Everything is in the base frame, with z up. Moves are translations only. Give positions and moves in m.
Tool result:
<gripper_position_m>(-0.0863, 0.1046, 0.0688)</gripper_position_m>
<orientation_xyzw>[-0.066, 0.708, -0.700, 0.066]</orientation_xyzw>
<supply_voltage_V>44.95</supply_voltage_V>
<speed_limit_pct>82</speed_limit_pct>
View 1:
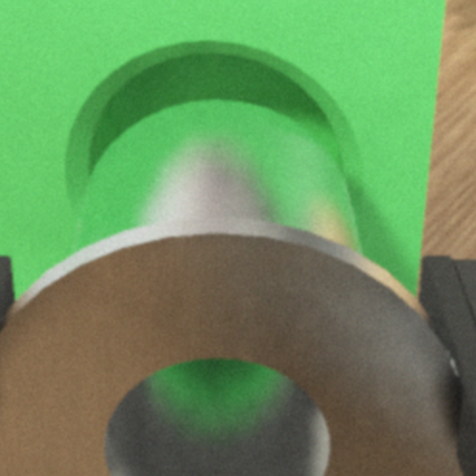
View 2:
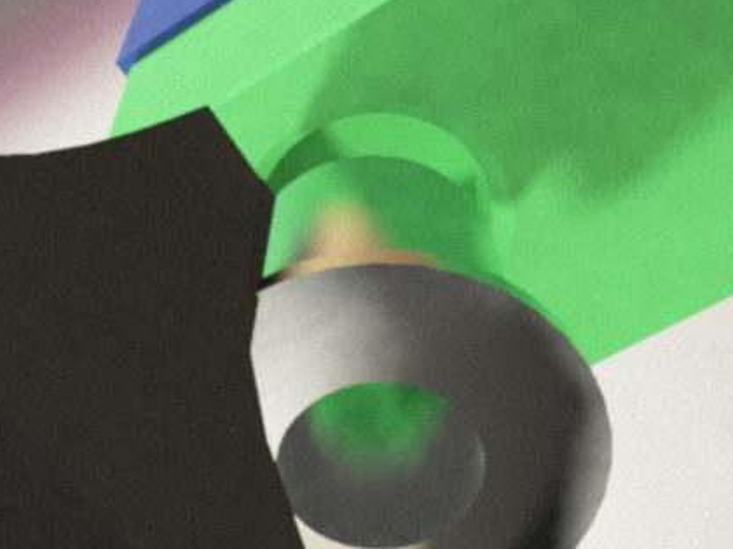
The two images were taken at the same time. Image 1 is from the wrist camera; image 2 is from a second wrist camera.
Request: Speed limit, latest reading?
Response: 82%
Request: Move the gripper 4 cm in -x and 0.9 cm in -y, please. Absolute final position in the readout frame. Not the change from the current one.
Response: (-0.1263, 0.0956, 0.0688)
